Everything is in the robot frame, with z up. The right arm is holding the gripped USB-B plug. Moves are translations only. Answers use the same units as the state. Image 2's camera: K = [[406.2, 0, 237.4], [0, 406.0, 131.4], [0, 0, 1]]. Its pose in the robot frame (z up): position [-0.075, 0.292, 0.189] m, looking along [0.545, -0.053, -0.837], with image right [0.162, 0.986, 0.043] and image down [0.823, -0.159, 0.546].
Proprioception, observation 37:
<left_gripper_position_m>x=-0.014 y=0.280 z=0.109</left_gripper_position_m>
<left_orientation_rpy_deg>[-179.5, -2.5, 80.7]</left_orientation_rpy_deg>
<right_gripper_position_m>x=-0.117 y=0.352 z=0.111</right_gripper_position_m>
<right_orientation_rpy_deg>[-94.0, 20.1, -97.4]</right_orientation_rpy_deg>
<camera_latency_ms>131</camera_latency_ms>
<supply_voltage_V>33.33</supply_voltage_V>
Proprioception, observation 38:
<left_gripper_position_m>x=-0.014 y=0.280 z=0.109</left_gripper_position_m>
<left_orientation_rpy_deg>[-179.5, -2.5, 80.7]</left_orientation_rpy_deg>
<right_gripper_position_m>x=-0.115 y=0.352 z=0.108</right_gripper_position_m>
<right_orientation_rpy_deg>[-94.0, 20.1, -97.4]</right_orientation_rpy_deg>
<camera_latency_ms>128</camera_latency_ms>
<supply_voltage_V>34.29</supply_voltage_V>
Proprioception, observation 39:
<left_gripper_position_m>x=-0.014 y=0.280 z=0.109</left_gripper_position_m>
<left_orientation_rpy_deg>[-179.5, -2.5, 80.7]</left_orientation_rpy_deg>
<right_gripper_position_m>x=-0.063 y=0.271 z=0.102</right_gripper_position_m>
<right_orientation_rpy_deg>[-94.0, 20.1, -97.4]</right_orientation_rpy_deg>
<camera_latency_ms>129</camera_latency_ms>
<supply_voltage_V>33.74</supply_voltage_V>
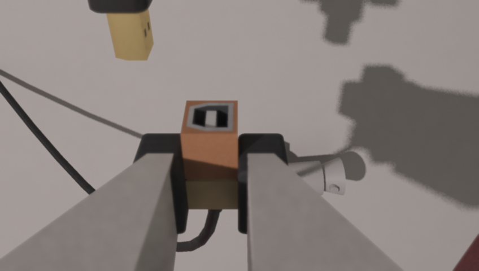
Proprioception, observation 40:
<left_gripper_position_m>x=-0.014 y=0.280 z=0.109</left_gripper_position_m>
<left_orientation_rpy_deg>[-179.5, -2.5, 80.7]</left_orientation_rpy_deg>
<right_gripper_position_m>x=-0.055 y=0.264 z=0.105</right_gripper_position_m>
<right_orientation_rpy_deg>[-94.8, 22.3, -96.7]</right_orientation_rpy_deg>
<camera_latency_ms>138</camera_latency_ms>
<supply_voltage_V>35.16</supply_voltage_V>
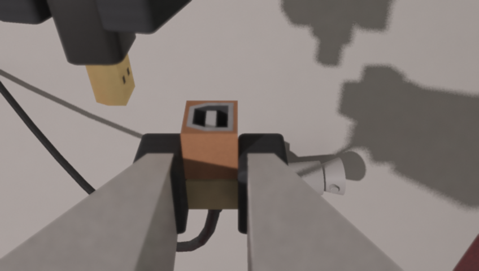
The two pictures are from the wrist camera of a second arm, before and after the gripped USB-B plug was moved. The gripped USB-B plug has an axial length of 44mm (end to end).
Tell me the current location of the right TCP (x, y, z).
x=-0.055 y=0.264 z=0.105
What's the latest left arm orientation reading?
[-179.5, -2.5, 80.7]
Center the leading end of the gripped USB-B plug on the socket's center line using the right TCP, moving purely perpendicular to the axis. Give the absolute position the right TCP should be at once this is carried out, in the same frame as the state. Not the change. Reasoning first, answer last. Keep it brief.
Now at x=-0.055 y=0.264 z=0.105
Move by x=0.004 y=0.022 z=0.008
x: -0.055 + 0.004 = -0.051
y: 0.264 + 0.022 = 0.286
z: 0.105 + 0.008 = 0.113
Answer: x=-0.051 y=0.286 z=0.113
